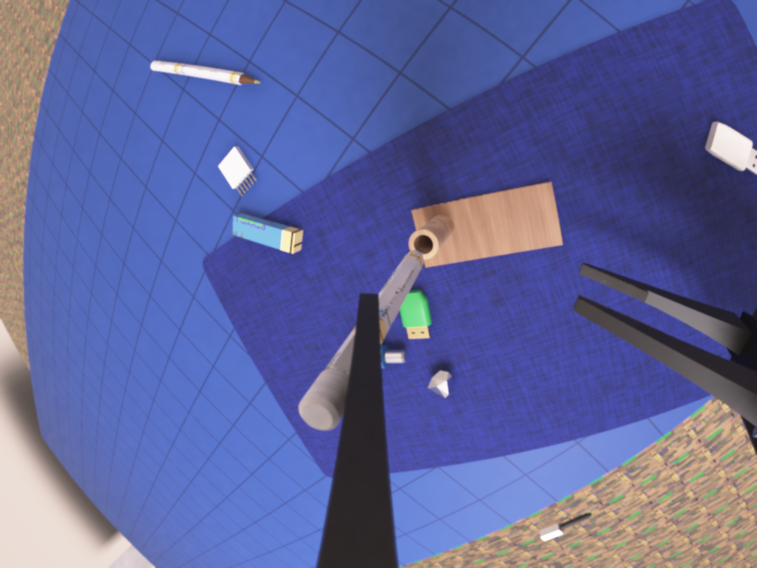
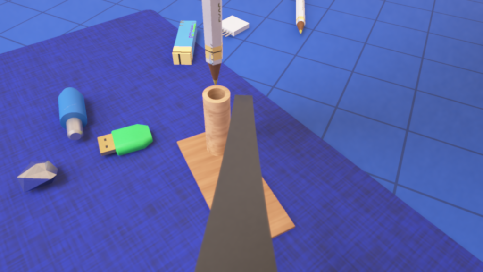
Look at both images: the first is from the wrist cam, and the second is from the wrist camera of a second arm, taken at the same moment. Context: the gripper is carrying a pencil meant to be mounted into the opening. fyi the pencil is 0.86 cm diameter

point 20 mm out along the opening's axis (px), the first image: (411, 255)
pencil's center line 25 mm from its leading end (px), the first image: (411, 264)
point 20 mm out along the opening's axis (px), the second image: (215, 62)
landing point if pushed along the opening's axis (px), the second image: (215, 94)
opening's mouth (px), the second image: (216, 93)
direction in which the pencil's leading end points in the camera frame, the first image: [0.28, -0.34, 0.90]
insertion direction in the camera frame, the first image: [0.38, -0.32, 0.87]

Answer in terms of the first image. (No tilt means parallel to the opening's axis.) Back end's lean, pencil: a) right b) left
a

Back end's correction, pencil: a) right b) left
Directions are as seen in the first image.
b
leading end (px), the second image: (215, 84)
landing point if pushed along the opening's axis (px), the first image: (424, 245)
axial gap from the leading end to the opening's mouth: 6.7 mm
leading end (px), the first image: (421, 248)
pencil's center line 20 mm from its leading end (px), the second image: (214, 53)
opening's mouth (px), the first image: (423, 244)
